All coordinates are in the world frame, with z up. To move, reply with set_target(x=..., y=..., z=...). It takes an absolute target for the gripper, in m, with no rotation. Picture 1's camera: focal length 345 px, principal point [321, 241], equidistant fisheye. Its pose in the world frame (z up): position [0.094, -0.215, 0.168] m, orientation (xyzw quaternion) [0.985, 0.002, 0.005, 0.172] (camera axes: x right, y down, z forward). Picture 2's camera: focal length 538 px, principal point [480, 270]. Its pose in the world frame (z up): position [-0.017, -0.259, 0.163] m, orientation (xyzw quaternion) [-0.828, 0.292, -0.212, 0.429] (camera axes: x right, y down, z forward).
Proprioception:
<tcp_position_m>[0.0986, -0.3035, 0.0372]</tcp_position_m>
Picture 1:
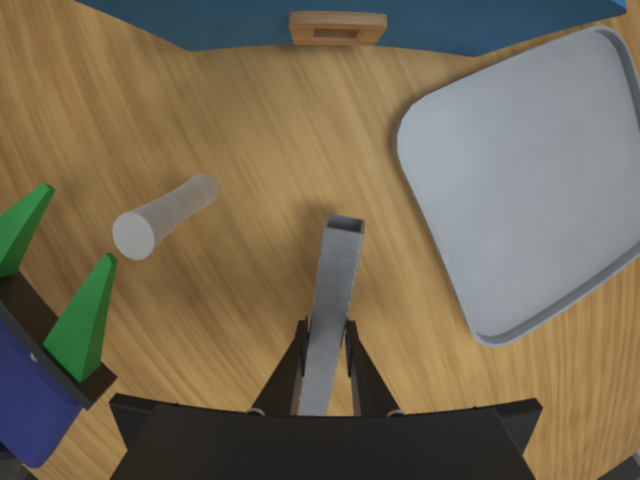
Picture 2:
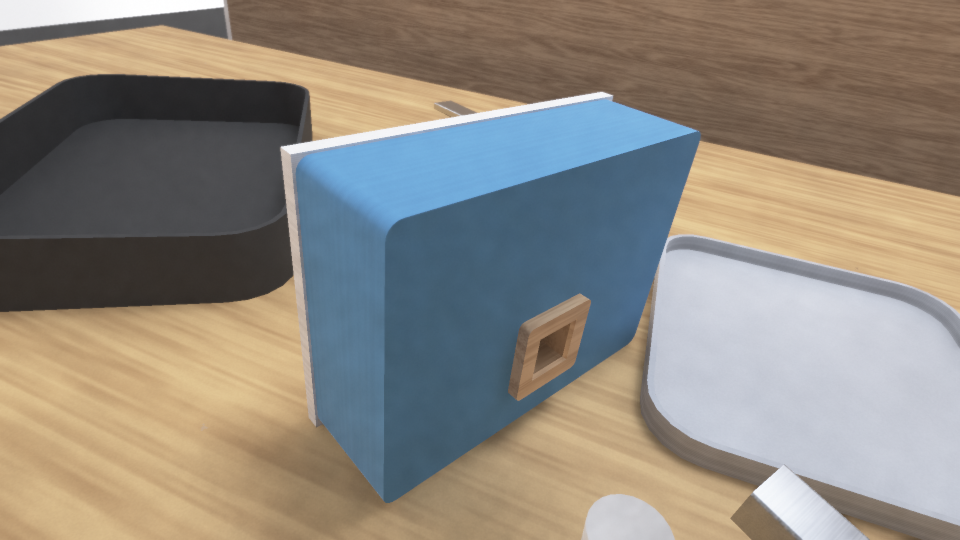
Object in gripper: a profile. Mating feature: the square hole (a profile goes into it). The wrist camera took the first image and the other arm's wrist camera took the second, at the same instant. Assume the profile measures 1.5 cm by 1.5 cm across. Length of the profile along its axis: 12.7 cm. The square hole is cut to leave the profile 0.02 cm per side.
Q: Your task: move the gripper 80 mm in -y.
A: set_target(x=0.0986, y=-0.3835, z=0.0372)
